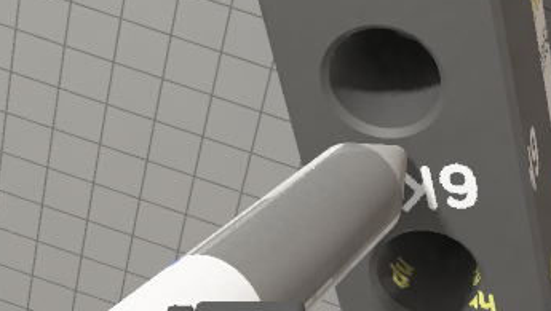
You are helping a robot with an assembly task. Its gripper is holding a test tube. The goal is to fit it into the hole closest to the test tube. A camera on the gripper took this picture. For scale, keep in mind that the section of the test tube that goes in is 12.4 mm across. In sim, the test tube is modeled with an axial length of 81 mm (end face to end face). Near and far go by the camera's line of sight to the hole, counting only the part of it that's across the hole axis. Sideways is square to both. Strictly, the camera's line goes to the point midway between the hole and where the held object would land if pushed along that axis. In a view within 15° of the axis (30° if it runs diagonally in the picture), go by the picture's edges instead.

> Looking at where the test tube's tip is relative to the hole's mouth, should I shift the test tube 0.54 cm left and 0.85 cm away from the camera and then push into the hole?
Not yet. That move goes the wrong way. Swing the test tube's back end 16° right and 5° away from the camera, pivoting on its tip. Shift the test tube 0.54 cm left and 0.85 cm towards the camera. Then slide it straight in.
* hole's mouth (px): (382, 82)
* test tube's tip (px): (396, 156)
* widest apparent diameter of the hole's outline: 115 px
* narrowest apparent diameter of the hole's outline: 98 px
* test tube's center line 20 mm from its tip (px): (319, 223)
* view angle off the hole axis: 33°
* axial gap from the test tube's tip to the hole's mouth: 0.20 cm
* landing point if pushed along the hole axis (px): (399, 147)
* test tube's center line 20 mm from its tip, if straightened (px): (358, 258)
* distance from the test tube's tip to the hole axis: 1.01 cm
